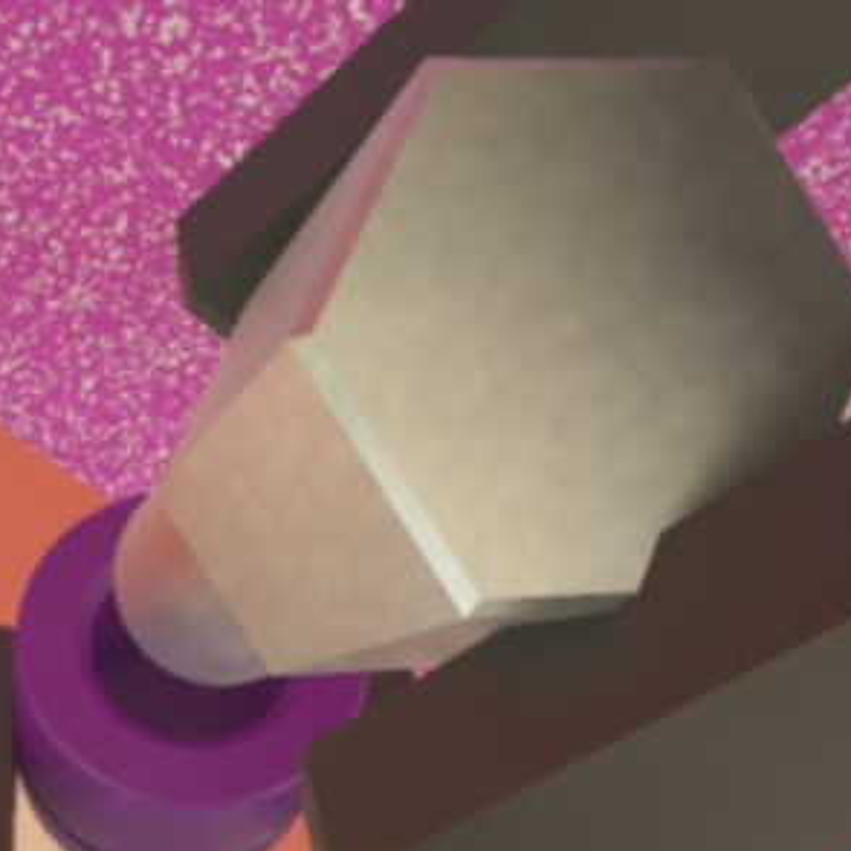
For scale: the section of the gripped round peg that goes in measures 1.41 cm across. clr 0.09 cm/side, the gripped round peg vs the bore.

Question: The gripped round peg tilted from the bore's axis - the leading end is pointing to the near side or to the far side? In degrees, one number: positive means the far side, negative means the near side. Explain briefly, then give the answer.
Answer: Leading end at (215, 581)
30 mm back along its center line: (375, 477)
If it were straight, that would be at (303, 263)
The difference has a component of 161.6 px to the near side
At about 17.75 px/mm, that's 161.6 / 17.75 = 9.1 mm
Its tail end leans asin(9.1 / 30) = 18° that way, so its leading end points to the far side
=> 18
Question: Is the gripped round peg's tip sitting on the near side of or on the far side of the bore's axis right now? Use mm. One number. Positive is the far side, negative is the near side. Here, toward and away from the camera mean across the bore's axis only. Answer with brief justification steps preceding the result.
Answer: Leading end at (215, 581), bore at (193, 638)
Gap along the axis ≈ 13.7 mm
Pushed straight in, it lands at (190, 668)
Its miss has a component of 29.5 px to the near side
Scale that way ≈ 11.63 px/mm
Offset = 29.5 / 11.63 = 2.5 mm
=> -2.5
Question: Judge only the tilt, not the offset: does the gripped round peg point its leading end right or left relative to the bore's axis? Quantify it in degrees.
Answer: 11 degrees left
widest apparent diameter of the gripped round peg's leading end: 174 px
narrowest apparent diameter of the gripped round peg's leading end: 168 px
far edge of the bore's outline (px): (217, 553)
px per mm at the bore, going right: 13.0
